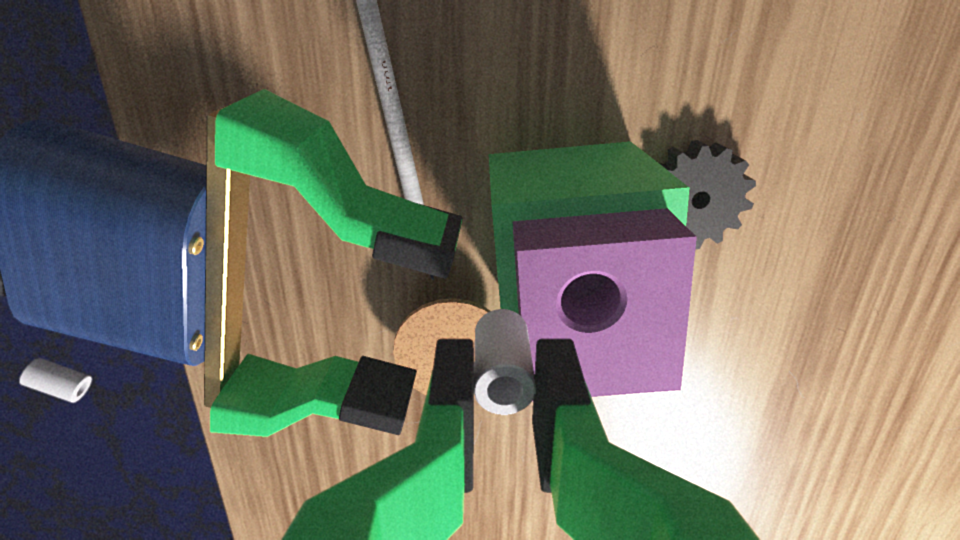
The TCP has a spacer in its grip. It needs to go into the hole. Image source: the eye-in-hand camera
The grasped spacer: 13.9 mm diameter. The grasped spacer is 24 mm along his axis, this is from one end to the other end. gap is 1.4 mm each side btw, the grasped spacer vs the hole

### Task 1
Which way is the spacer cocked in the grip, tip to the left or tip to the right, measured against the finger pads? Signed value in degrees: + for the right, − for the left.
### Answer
0
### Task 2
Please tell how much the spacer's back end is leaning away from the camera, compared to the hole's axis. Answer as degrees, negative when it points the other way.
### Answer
0
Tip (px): (501, 331)
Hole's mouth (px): (591, 302)
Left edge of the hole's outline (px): (562, 309)
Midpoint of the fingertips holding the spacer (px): (503, 382)
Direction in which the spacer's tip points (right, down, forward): [0.00, -0.43, 0.90]
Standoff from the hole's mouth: 10.1 mm
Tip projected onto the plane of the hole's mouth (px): (500, 312)
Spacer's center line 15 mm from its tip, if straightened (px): (503, 366)
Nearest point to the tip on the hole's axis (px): (599, 321)
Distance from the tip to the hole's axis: 25.6 mm
